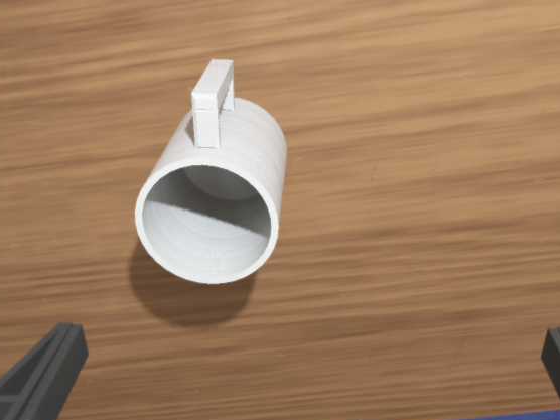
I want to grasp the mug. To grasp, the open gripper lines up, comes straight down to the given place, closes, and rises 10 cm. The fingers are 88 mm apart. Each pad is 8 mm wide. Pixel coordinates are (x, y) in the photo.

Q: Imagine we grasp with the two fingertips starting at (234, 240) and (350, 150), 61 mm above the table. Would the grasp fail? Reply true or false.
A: true
